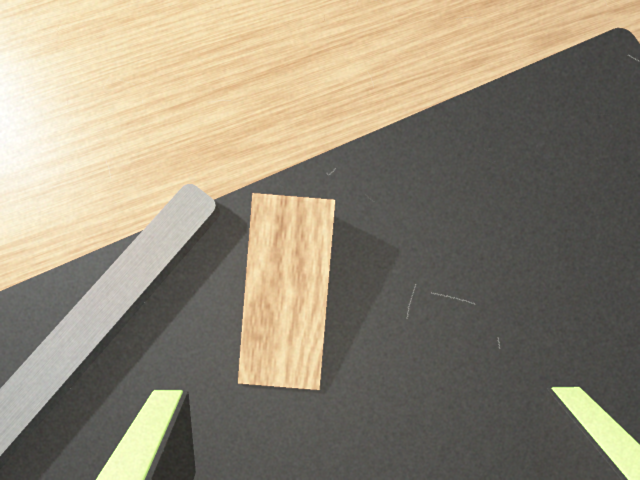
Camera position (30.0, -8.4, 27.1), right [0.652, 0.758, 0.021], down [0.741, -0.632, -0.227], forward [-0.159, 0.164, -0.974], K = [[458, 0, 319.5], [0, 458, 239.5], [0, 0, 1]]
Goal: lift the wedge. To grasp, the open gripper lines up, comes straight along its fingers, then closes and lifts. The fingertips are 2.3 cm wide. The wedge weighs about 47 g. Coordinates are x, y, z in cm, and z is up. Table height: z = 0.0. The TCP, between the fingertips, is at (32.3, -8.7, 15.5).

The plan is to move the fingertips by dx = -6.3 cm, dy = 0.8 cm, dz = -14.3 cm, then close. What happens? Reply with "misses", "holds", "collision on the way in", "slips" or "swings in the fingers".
holds

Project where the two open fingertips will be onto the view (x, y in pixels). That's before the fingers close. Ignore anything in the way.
(199, 285) and (344, 285)

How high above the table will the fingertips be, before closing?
1.2 cm

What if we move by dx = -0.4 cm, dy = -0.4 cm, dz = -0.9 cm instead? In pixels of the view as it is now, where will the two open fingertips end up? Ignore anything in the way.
(178, 424) and (500, 421)

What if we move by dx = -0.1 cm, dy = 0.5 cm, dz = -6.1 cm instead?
(244, 389) and (467, 387)
